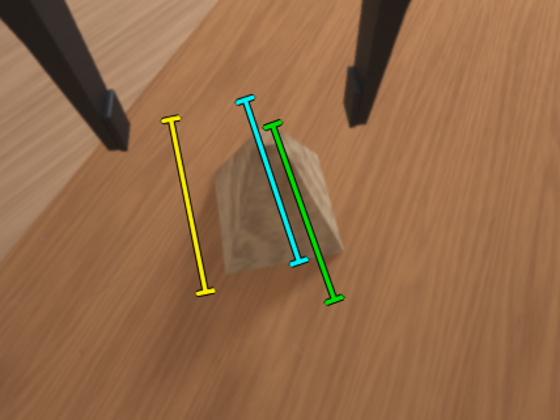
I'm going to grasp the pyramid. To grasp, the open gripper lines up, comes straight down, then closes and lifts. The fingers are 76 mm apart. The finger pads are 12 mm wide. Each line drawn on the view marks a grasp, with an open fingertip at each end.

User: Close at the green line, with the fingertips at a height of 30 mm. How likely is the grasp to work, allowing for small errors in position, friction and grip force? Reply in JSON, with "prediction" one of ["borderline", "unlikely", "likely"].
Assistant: {"prediction": "likely"}
